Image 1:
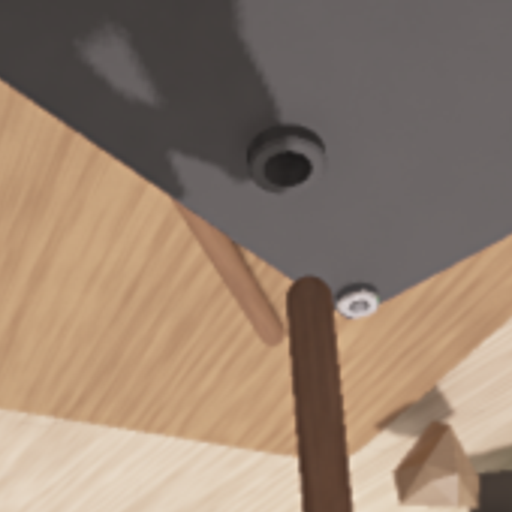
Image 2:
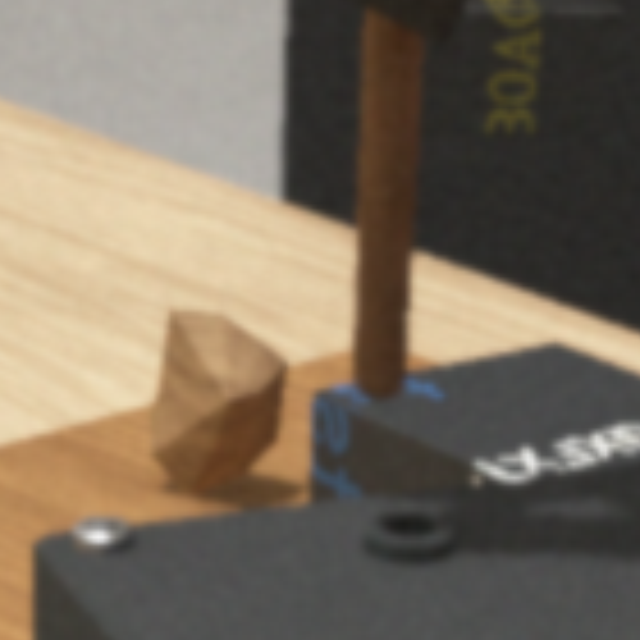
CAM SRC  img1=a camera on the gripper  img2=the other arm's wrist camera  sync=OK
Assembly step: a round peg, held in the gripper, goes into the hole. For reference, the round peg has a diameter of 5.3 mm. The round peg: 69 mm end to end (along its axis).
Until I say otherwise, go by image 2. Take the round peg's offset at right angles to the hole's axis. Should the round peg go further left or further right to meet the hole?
right
